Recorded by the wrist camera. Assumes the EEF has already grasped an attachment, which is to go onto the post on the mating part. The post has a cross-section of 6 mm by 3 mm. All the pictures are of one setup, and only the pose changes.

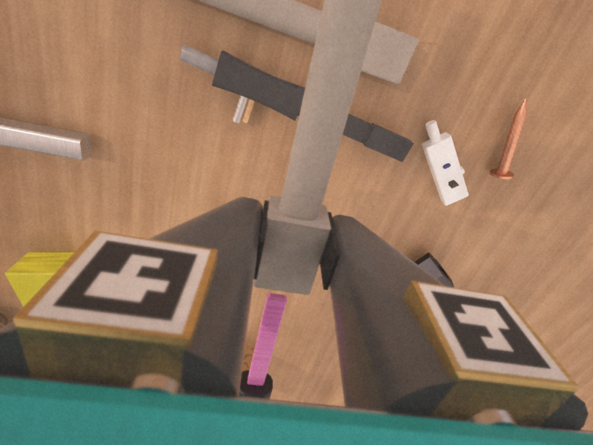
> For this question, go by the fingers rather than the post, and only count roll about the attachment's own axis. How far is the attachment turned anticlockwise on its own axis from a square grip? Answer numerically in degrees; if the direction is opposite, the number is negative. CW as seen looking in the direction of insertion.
0.0
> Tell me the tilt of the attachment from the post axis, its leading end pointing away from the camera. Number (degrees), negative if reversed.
0.0
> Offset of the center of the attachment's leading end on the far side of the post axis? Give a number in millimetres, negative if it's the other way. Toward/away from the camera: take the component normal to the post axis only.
0
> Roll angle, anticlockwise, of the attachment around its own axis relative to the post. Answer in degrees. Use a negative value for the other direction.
0.0
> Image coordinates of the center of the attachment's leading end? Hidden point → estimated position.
(282, 276)
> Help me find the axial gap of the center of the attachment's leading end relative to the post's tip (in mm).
8 mm

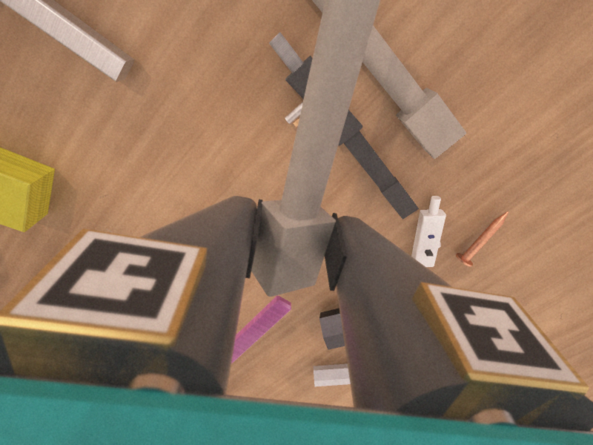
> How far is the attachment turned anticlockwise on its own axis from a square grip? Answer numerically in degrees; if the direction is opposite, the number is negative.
29.7
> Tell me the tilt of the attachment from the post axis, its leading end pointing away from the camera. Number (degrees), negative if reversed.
13.5
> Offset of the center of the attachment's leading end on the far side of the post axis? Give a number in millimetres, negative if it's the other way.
-6
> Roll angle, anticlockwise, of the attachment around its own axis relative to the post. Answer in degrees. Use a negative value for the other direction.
29.7
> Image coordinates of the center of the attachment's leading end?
(282, 276)
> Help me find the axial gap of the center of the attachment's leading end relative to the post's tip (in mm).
9 mm

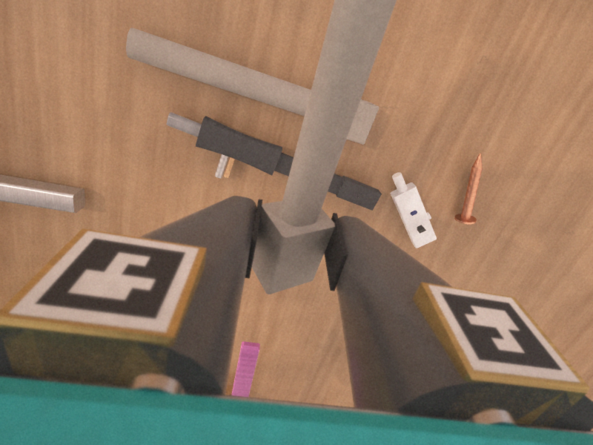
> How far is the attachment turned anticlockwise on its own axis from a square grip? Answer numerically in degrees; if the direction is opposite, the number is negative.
30.5
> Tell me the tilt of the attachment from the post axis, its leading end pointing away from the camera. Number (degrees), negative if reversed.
13.4
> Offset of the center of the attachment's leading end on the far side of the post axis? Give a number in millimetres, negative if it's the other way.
3
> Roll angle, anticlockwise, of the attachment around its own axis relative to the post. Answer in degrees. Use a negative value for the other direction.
30.6
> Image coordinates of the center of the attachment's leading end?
(281, 271)
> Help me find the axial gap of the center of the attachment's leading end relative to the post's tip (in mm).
28 mm

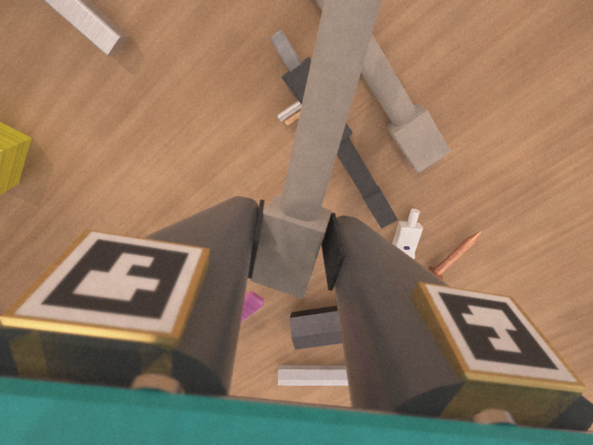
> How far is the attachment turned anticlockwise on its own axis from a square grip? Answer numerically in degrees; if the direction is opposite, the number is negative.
-15.0
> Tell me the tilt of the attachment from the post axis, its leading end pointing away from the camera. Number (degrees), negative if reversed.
18.5
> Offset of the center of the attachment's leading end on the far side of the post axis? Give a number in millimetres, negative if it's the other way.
-4
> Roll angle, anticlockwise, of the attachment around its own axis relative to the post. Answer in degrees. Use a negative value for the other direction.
-15.0
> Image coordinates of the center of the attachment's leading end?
(282, 276)
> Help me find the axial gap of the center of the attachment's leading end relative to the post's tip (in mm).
13 mm

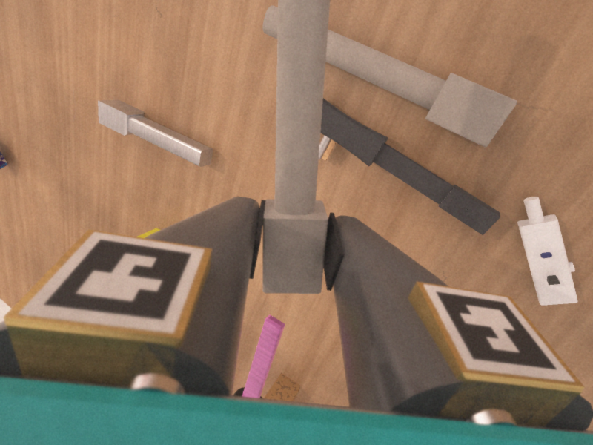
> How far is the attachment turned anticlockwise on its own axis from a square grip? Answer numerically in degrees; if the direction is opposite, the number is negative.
-0.3
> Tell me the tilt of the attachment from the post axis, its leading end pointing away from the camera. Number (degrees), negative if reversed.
-2.8
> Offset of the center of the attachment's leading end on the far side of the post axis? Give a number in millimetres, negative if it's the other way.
1
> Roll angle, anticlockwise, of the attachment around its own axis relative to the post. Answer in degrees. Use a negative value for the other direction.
29.7
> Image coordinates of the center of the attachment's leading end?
(291, 280)
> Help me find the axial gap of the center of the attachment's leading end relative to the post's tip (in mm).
16 mm
